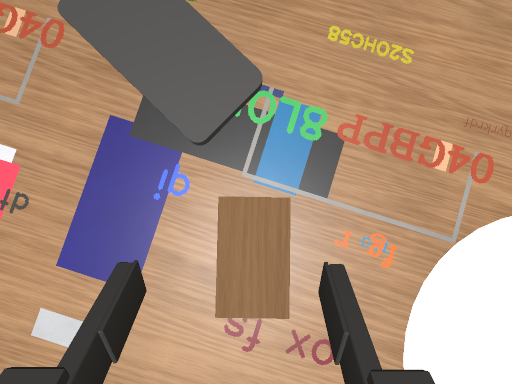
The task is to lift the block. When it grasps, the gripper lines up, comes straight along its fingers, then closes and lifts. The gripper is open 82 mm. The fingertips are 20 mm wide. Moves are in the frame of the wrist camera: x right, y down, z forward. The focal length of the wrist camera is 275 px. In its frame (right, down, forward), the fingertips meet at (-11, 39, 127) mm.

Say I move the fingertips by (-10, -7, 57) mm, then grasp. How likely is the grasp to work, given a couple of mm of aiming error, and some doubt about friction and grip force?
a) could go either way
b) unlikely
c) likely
a

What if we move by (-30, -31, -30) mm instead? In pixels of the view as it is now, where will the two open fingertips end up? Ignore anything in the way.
(22, 213) and (256, 216)

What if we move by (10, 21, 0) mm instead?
(164, 322) and (341, 323)

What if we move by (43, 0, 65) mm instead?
(242, 247) and (359, 248)
